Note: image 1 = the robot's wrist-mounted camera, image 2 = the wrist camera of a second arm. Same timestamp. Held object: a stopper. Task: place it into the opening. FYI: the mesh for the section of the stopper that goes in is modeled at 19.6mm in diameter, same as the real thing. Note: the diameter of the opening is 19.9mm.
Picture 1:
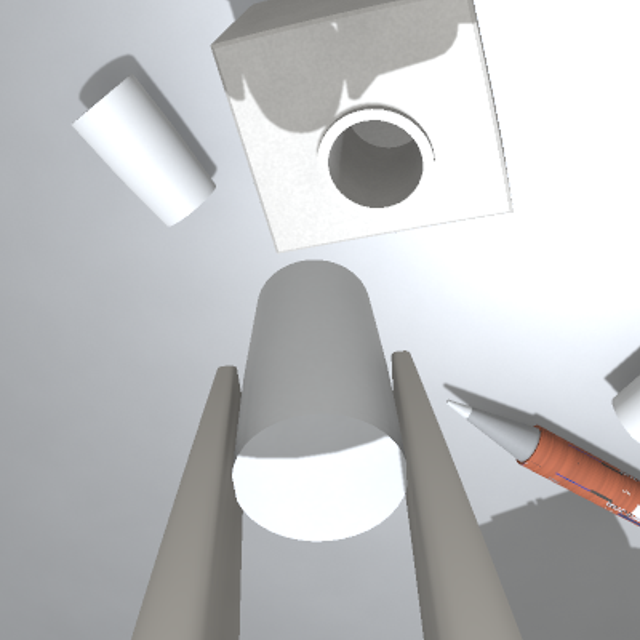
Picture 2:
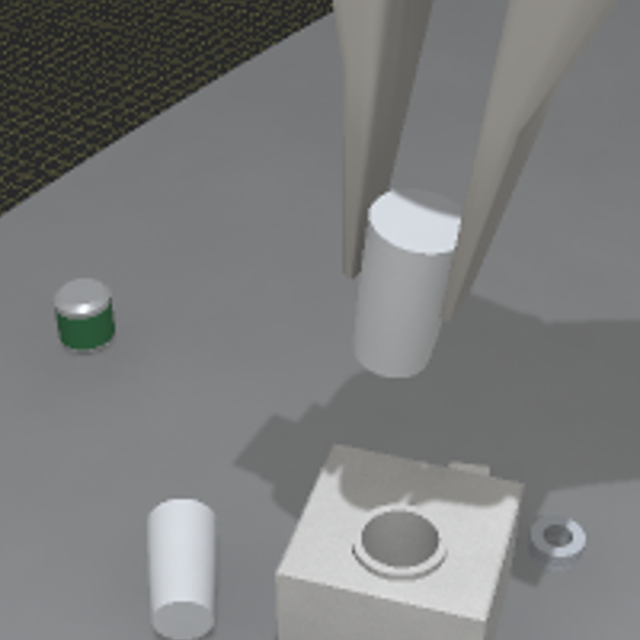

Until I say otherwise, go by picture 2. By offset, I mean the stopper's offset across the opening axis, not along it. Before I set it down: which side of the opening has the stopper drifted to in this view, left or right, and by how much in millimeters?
Left, 4.5 millimeters
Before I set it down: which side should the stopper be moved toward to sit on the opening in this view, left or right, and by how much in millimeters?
Right, 4.5 millimeters
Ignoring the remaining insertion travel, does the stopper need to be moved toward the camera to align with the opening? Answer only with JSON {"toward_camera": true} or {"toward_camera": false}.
{"toward_camera": true}
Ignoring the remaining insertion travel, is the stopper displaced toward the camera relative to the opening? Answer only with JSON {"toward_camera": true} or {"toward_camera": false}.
{"toward_camera": false}
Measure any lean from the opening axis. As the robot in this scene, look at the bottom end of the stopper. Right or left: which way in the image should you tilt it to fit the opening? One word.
right
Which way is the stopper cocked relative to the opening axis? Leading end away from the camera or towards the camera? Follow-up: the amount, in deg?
6° away
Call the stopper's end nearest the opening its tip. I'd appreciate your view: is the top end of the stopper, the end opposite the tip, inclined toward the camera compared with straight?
Yes
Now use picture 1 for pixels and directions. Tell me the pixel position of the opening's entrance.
(375, 164)
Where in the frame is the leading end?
(313, 308)
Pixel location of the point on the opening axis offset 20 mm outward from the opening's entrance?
(367, 203)
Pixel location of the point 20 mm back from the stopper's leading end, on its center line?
(316, 390)
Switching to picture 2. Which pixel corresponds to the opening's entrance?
(400, 538)
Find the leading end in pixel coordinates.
(391, 350)
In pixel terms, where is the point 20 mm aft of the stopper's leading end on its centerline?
(406, 283)
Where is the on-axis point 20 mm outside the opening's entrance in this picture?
(403, 482)
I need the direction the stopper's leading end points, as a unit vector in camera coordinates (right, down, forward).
[-0.14, 0.60, 0.79]
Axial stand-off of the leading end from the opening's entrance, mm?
58.9 mm
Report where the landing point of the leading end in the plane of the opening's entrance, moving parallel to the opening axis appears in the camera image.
(382, 532)
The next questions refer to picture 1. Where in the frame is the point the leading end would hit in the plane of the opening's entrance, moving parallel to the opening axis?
(352, 166)
